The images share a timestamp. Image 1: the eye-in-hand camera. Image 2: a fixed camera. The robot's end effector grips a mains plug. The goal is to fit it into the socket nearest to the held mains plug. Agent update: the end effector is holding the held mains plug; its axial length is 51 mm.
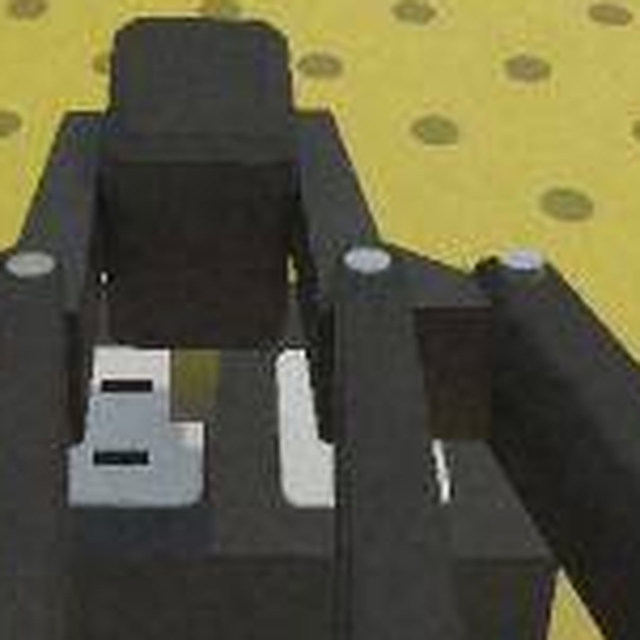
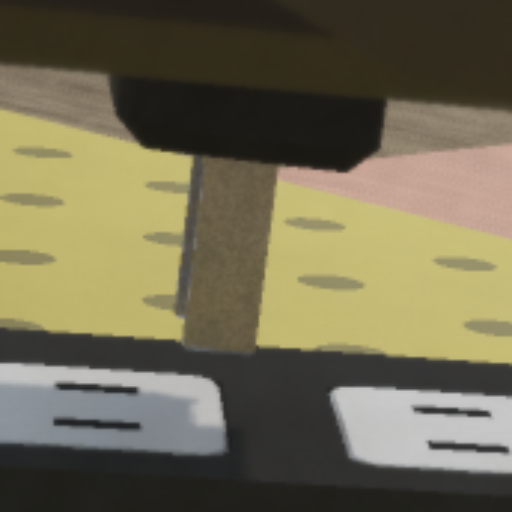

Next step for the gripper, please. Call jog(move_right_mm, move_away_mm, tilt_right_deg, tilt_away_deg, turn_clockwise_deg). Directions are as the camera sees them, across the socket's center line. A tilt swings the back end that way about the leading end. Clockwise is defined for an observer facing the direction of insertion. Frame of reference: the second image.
jog(-9.6, -0.4, -2, -1, 1)

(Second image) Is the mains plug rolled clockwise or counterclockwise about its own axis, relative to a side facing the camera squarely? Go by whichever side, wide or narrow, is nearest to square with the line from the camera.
Counterclockwise

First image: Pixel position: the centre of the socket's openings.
[123, 420]

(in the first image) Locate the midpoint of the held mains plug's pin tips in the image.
[191, 383]

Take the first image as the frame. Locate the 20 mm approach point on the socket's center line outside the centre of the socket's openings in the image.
[118, 313]

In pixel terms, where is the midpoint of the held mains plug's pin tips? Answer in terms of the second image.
[213, 335]

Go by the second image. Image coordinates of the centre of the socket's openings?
[97, 405]

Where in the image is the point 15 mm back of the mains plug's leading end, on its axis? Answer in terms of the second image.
[233, 173]

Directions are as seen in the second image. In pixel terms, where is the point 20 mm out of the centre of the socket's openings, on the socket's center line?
[114, 188]

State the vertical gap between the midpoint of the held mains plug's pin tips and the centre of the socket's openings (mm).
7

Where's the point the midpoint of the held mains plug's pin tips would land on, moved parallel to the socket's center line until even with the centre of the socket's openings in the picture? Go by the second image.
[206, 412]

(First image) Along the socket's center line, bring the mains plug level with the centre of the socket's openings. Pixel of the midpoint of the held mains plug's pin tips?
[192, 420]

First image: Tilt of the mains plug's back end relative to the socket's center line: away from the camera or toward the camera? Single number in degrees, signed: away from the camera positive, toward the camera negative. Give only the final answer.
0
